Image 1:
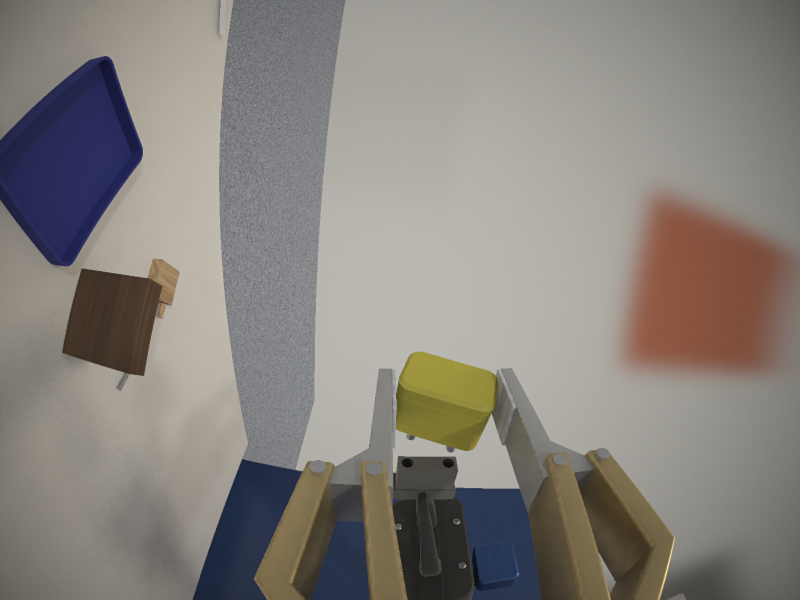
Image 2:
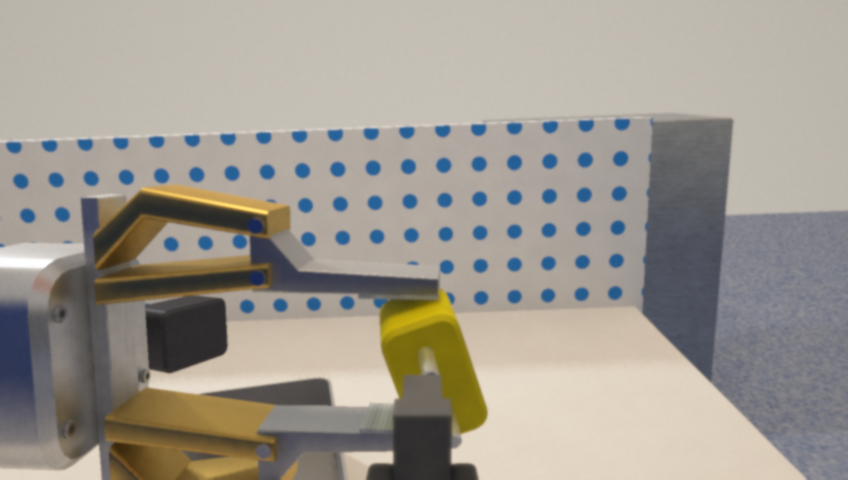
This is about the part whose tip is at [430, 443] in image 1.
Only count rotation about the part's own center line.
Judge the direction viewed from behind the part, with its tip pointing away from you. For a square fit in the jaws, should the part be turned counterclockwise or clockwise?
Counterclockwise

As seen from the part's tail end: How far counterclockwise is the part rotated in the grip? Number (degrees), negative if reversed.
-18.7

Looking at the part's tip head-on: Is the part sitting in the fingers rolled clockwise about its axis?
No
